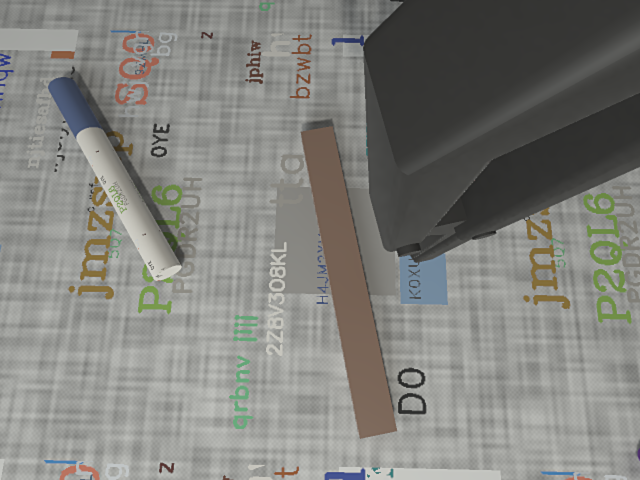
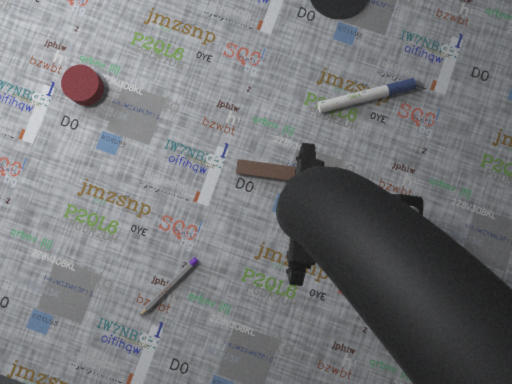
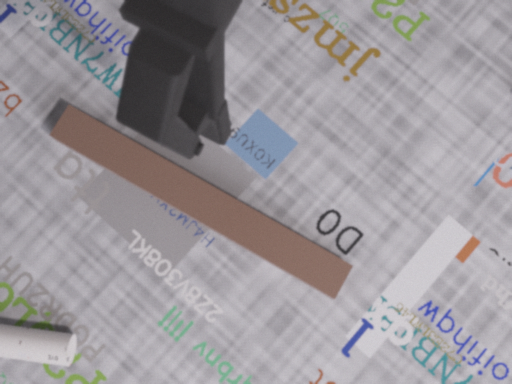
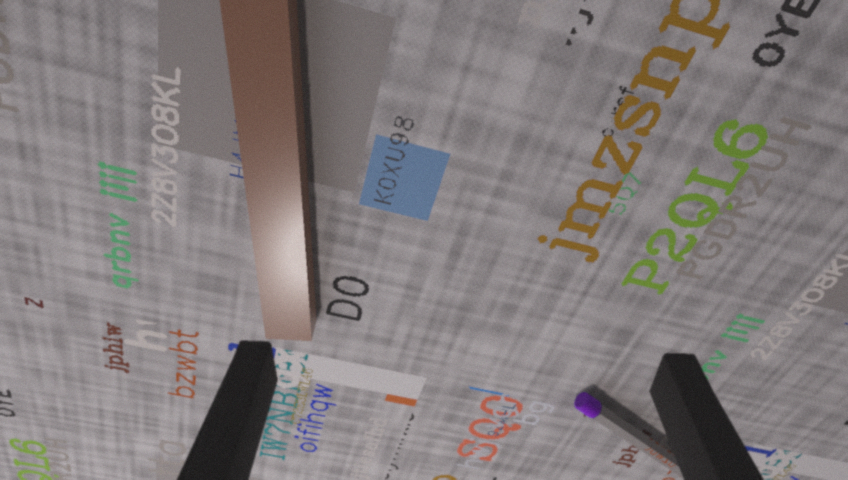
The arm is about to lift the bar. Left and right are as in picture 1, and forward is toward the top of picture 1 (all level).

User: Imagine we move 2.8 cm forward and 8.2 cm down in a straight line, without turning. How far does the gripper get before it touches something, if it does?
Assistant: All the way
